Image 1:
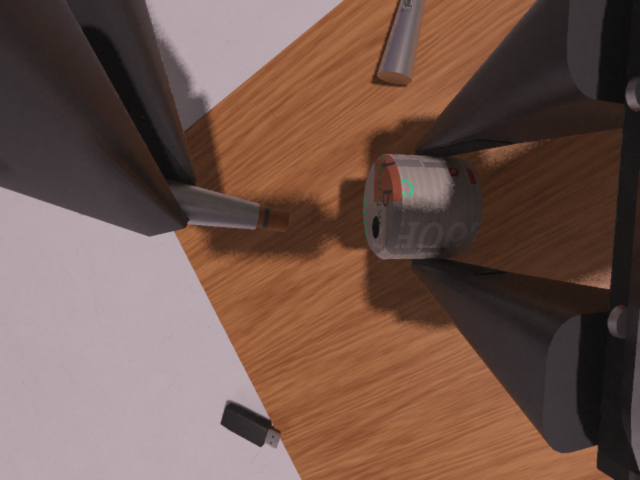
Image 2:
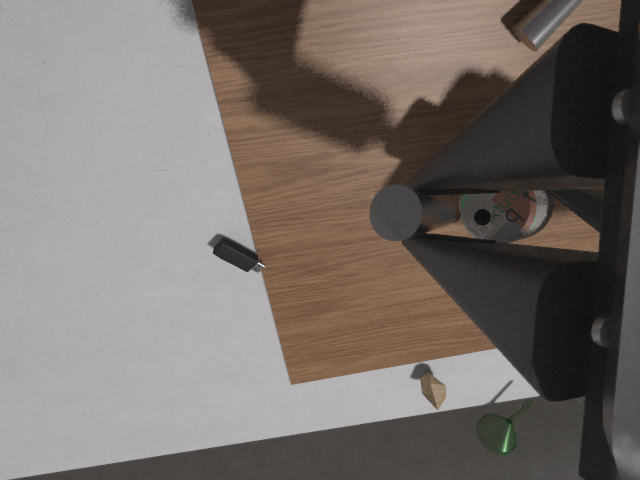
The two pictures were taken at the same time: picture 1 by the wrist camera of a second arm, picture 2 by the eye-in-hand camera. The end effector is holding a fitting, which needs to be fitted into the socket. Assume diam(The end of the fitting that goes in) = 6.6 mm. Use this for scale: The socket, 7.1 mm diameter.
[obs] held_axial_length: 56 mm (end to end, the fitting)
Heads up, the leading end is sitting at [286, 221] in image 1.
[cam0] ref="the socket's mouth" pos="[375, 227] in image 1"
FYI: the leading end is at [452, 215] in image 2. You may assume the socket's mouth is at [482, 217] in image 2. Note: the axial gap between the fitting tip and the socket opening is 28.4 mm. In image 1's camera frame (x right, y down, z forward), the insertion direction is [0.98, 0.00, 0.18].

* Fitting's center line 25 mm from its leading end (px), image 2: [431, 214]
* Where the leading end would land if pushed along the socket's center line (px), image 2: [482, 212]

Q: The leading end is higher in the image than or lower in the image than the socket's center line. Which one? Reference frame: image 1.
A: Higher

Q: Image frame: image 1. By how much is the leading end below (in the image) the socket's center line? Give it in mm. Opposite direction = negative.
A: -1.7

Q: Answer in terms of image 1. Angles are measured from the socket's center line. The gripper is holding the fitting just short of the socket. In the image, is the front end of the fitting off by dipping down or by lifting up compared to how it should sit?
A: down

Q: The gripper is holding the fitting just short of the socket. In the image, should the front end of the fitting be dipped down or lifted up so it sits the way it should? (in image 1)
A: up
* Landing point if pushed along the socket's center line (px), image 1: [374, 222]
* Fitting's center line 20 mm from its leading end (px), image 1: [221, 210]

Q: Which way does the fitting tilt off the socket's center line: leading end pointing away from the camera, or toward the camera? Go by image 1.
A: Away

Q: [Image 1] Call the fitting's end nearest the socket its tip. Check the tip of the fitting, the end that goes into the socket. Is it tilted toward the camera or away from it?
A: Away from it
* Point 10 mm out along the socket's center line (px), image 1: [345, 227]

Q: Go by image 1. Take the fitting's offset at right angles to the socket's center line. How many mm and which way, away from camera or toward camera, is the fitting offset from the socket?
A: 1.5 mm away from the camera.

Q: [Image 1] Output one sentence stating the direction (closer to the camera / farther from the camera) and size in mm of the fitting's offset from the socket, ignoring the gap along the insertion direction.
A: The fitting is 1.5 mm farther from the camera.
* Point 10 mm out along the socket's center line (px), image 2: [472, 218]
